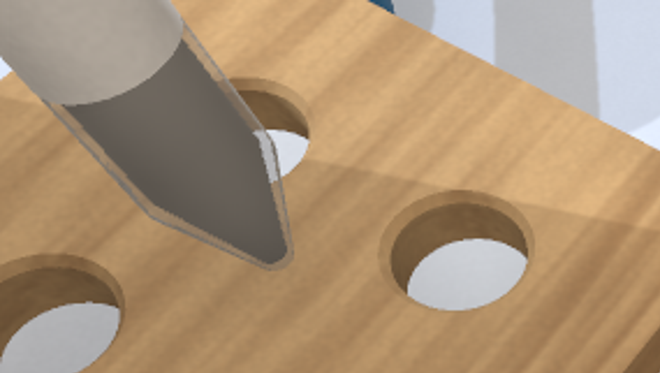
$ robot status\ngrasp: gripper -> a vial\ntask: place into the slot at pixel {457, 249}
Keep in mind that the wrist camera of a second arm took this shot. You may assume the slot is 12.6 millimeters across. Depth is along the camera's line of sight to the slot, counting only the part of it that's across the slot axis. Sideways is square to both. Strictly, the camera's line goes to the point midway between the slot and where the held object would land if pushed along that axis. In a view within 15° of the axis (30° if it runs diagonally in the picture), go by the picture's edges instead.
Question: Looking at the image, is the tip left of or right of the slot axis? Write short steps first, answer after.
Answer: Tip at [278, 258], slot at [457, 249]
Gap along the axis ≈ 0.5 mm
Pushed straight in, it lands at [280, 262]
Its miss has a component of 165.1 px left
Scale that way ≈ 11.18 px/mm
Offset = 165.1 / 11.18 = 14.8 mm
So: Left
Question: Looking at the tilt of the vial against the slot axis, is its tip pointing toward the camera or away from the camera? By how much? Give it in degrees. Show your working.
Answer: If it were straight, the vial would be seen about 41° from end-on
It's seen about 52° from end-on
Its tail end leans 52 - 41 = 11° away from the camera, so its tip points toward the camera
So: Toward, 11°
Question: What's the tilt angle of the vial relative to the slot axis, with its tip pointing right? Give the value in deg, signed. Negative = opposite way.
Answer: 8
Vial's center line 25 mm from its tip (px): [94, 36]
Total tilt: 13°
